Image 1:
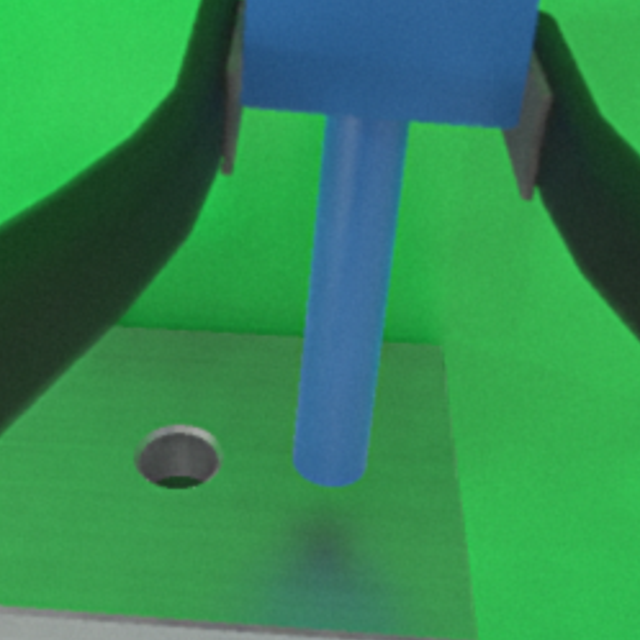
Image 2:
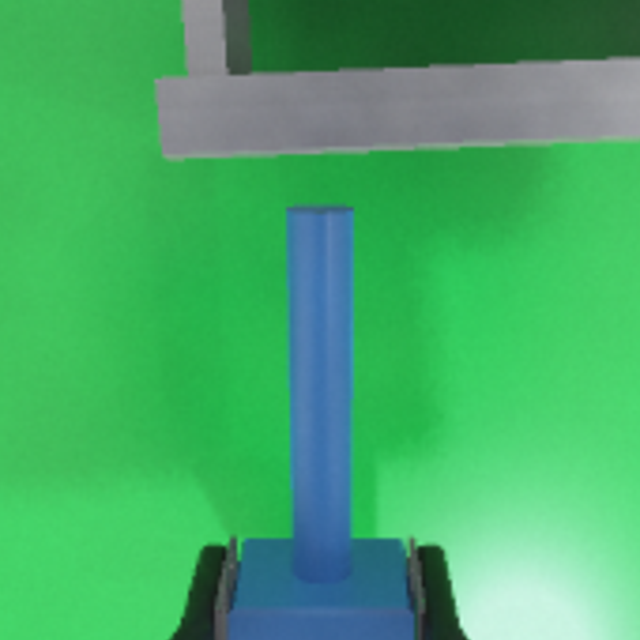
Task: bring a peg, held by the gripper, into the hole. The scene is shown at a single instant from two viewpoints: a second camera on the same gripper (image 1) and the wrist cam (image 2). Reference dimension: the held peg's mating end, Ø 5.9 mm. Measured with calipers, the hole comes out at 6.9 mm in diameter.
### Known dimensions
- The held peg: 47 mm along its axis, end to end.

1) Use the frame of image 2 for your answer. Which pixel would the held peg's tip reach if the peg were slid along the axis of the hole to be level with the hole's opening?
[317, 148]

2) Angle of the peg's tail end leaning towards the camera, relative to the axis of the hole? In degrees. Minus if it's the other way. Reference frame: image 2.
-3

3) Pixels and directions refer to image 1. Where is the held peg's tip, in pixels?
[329, 461]

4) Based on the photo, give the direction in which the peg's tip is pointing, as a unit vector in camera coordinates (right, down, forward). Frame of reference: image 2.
[0.00, -0.91, -0.42]

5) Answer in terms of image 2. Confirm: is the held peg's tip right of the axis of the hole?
No

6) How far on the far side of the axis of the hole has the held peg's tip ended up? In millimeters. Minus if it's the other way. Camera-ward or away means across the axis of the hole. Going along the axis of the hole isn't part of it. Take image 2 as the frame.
-5.2

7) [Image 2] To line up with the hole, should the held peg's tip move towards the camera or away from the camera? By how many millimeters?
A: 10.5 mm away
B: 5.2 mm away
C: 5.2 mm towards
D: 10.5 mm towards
B

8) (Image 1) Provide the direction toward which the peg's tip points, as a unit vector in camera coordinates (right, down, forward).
[-0.05, 0.90, 0.42]

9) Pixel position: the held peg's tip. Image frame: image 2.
[319, 208]

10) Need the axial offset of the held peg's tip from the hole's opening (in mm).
5.0 mm

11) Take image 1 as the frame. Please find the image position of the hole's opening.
[178, 456]

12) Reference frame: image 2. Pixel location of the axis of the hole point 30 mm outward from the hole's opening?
[462, 464]

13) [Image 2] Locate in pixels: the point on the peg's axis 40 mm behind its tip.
[322, 619]

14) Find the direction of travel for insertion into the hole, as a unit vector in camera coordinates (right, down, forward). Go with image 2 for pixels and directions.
[-0.04, -0.93, -0.37]

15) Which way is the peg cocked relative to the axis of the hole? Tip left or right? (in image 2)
Right

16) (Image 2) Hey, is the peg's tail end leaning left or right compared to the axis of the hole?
Left

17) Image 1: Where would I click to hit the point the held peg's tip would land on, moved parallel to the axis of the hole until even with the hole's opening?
[326, 505]

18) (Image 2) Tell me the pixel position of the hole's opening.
[463, 140]

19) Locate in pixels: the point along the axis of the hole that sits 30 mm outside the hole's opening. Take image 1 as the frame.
[174, 158]
